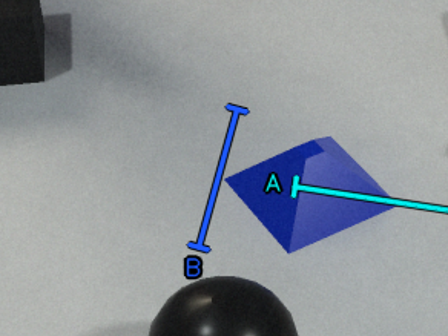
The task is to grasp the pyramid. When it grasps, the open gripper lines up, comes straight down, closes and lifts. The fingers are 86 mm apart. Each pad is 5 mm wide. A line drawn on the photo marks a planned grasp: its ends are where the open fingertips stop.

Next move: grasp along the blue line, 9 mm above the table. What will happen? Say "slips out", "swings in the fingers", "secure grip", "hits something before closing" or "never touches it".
never touches it
